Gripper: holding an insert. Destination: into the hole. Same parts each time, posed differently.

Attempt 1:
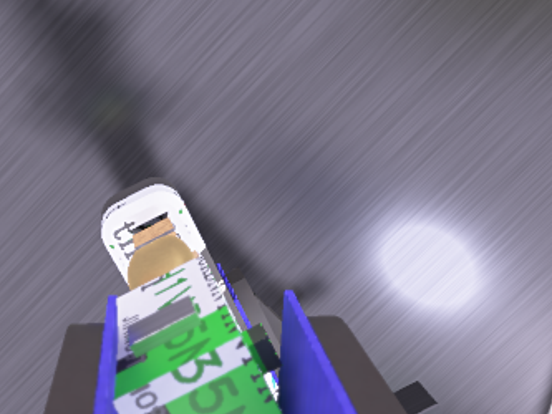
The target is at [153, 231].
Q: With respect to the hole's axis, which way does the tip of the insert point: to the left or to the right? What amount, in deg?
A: 0.0°
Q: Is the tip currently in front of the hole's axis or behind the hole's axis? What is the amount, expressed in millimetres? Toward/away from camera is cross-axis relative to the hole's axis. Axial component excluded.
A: Behind, 0.1 mm
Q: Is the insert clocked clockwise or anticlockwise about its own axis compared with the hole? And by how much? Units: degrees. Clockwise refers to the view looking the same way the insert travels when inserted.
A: 0.0°
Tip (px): [156, 235]
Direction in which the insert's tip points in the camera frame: [-0.16, -0.30, 0.94]

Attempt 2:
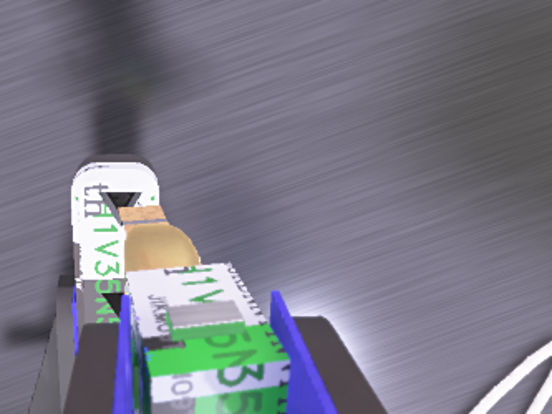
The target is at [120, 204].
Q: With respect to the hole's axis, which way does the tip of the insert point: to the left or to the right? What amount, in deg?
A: Left, 6.4°
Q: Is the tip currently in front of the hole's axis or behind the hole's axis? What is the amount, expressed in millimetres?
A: Behind, 0.4 mm
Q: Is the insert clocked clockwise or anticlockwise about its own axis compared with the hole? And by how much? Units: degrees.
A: Anticlockwise, 0.9°
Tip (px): [138, 216]
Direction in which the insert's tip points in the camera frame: [-0.22, -0.37, 0.90]

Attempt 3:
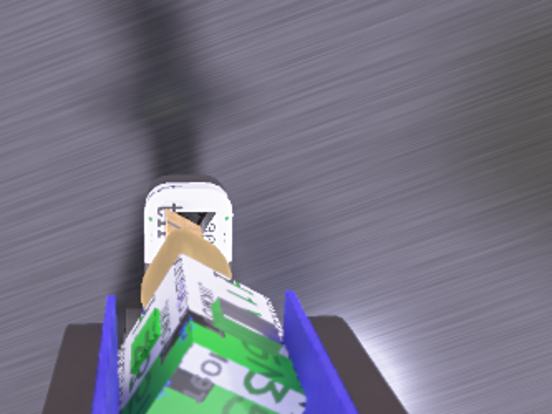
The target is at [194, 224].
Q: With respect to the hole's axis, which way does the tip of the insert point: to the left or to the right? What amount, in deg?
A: Left, 1.6°
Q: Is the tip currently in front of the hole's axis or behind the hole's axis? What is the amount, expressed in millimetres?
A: In front, 1.1 mm
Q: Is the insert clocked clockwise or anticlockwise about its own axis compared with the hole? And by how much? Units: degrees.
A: Clockwise, 30.4°
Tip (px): [177, 226]
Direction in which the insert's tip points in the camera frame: [-0.08, -0.33, 0.94]

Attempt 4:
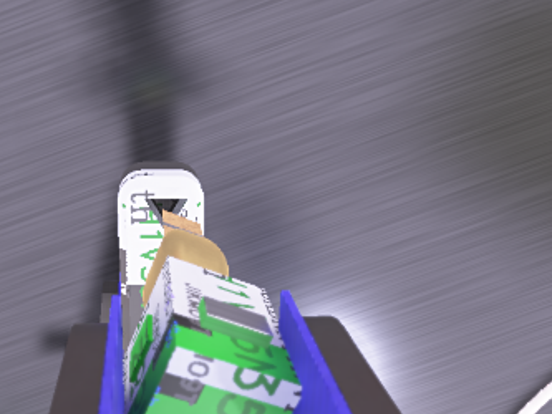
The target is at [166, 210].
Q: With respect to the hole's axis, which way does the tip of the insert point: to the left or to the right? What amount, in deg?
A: 0.0°
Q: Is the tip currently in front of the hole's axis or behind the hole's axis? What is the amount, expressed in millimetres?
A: Behind, 1.4 mm
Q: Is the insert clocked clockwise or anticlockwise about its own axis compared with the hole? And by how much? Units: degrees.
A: Clockwise, 22.1°
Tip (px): [176, 226]
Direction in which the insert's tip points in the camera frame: [-0.08, -0.33, 0.94]

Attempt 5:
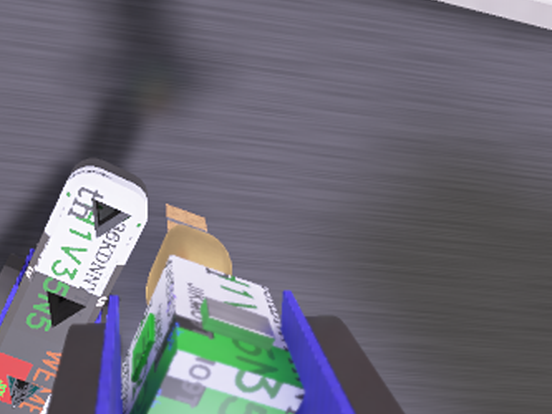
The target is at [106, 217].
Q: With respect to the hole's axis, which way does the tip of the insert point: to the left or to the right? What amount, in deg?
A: Right, 0.4°
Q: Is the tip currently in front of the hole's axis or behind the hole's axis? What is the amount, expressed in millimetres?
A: In front, 1.4 mm
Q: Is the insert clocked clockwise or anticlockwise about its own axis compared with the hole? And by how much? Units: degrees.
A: Anticlockwise, 4.7°
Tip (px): [180, 220]
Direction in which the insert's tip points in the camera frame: [-0.07, -0.36, 0.93]
